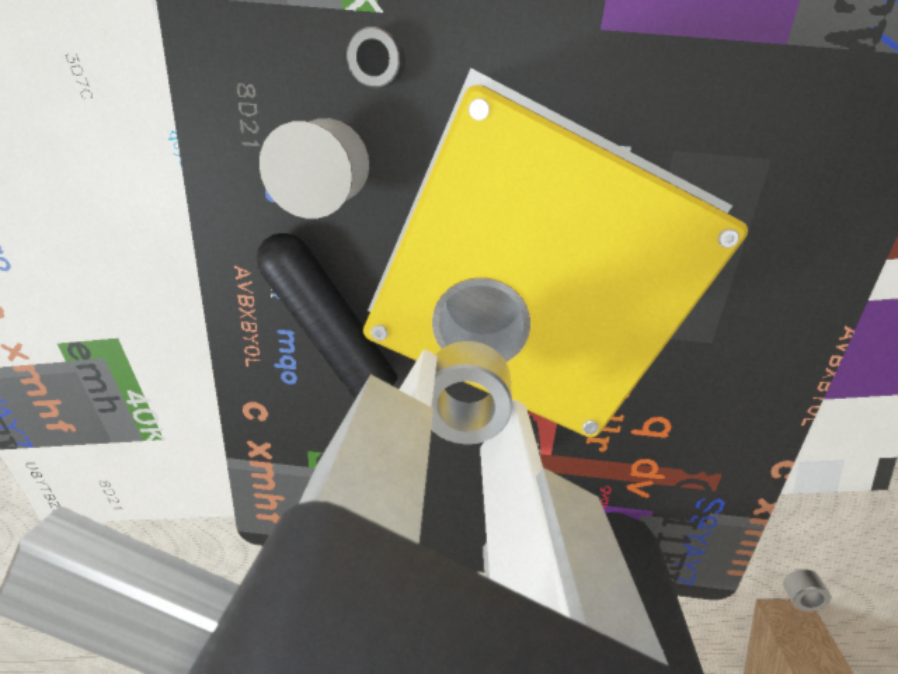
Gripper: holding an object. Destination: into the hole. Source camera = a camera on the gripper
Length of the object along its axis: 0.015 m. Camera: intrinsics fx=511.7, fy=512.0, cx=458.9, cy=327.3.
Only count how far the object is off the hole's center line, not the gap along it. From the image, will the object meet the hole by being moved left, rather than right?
No

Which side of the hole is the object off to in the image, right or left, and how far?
Left, 2.0 mm

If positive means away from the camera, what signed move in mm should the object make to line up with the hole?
-7.3 mm
